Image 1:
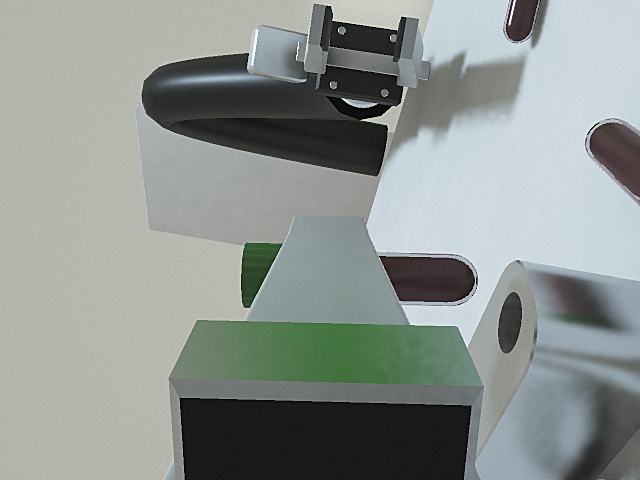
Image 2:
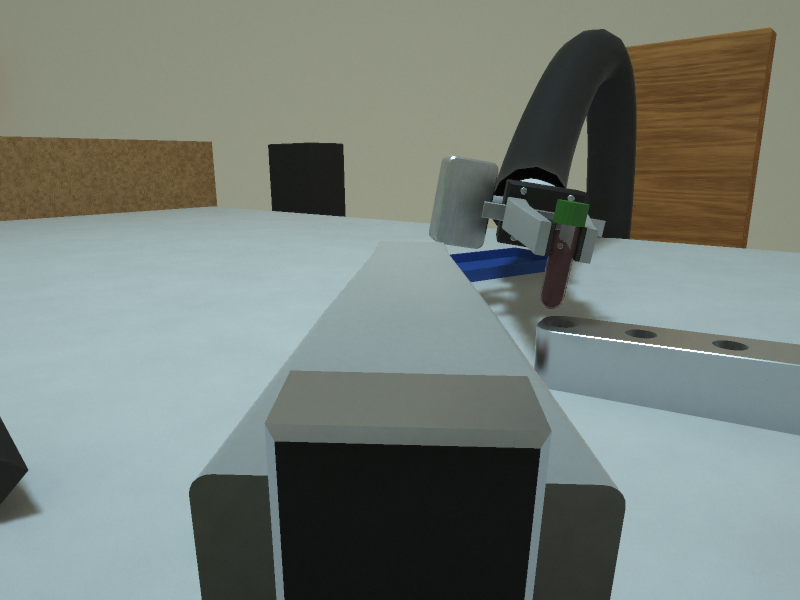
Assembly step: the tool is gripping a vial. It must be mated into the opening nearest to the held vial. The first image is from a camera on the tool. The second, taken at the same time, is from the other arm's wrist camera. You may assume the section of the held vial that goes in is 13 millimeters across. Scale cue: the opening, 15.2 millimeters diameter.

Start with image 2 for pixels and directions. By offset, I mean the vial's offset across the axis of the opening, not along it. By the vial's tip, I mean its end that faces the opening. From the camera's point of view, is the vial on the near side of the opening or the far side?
The near side.
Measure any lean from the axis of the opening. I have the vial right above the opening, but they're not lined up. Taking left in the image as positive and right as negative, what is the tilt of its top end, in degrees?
-9°
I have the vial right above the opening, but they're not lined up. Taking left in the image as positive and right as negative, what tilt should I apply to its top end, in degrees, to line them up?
9°
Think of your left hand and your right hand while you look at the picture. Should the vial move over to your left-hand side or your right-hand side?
It should move over to the right-hand side.
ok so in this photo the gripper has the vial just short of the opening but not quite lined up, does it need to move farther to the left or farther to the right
farther to the right
